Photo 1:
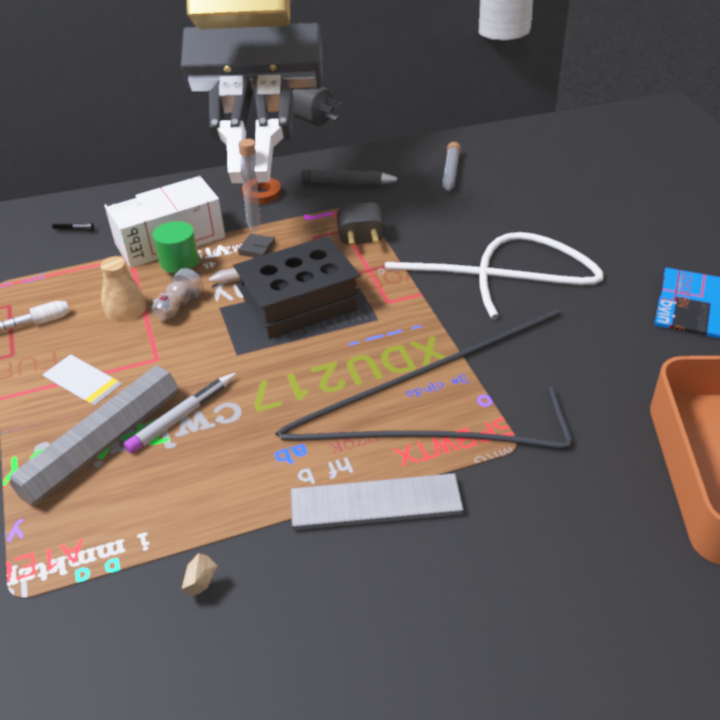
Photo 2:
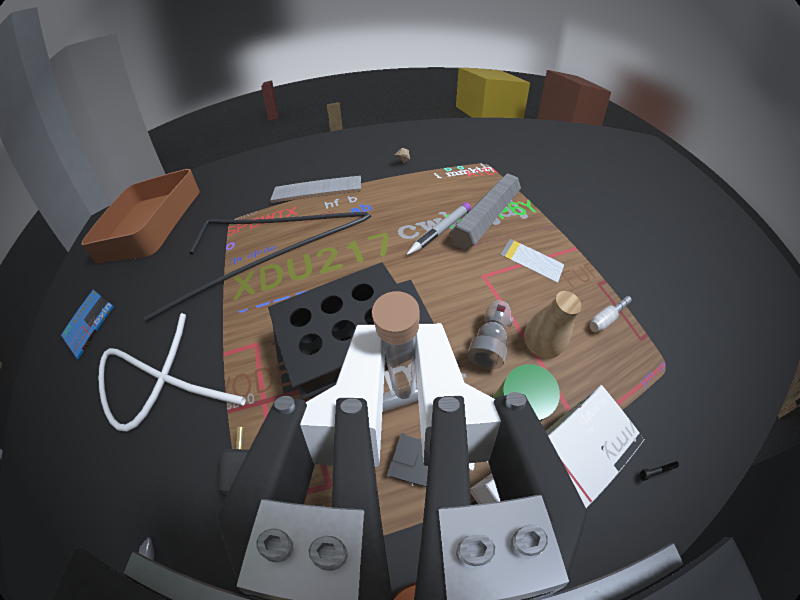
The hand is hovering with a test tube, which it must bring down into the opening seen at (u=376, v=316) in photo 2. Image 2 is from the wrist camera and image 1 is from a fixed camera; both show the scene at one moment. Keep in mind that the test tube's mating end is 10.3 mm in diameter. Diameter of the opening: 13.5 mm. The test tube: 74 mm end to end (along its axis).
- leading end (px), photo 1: (254,233)
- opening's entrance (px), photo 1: (268,270)
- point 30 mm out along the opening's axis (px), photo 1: (264,235)
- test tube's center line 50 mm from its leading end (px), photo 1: (249,173)
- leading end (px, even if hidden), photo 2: (404,393)
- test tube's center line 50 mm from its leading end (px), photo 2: (399,349)
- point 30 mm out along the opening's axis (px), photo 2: (371,280)
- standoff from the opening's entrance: 1.6 mm
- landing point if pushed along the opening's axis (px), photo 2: (404,395)
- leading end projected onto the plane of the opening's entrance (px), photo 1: (254,234)
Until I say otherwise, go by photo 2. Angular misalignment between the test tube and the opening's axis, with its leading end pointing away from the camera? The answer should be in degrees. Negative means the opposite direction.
+3
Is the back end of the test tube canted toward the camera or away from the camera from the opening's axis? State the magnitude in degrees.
toward, 3°
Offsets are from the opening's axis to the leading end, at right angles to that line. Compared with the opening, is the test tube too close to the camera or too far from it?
Too close
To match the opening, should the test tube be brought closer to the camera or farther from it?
Farther
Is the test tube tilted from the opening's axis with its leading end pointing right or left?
right
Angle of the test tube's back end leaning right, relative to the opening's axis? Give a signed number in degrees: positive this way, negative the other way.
-2
